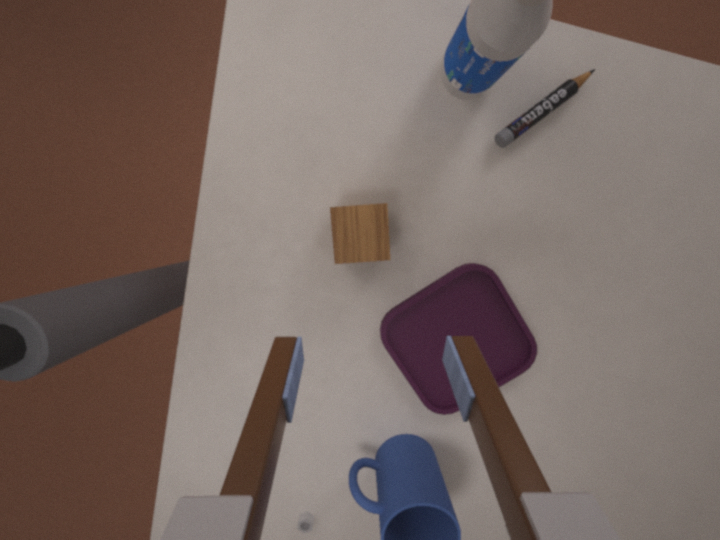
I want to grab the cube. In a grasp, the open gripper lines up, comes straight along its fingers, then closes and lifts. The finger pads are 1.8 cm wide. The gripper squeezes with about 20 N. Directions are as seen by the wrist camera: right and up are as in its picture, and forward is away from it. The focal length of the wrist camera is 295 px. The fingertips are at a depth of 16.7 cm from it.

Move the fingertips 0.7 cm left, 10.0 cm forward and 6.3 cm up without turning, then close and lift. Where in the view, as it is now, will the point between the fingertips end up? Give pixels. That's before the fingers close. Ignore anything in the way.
(360, 248)

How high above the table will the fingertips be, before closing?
6.3 cm

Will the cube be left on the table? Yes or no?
Yes

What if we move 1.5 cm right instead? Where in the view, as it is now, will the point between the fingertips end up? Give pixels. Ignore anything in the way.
(400, 348)

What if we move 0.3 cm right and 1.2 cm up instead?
(379, 327)

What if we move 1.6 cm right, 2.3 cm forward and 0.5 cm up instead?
(396, 330)

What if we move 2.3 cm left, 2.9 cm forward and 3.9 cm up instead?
(337, 277)
